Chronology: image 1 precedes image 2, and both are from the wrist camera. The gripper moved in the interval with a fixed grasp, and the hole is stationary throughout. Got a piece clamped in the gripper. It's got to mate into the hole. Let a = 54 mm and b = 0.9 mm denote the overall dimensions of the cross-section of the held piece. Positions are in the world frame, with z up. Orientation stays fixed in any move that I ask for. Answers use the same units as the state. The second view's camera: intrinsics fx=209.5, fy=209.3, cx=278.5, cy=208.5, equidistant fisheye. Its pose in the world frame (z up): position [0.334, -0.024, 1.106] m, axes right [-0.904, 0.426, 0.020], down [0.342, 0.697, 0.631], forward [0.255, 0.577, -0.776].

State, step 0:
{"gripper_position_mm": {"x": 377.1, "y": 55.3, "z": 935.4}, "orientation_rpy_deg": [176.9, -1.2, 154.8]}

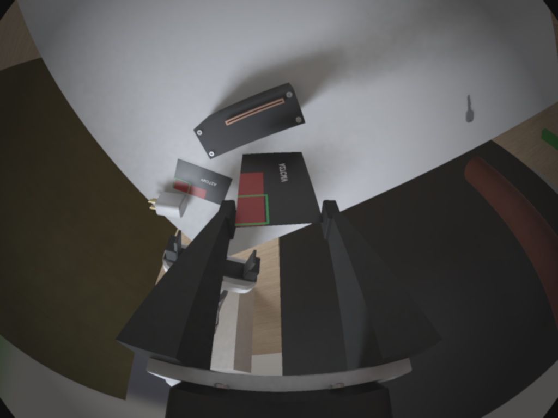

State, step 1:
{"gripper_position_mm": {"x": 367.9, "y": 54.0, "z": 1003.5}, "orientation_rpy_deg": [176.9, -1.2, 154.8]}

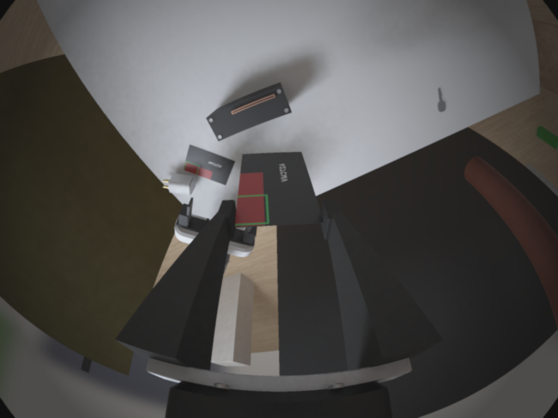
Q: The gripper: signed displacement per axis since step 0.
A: {"x": -9.2, "y": -1.3, "z": 68.1}
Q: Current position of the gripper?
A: {"x": 367.9, "y": 54.0, "z": 1003.5}
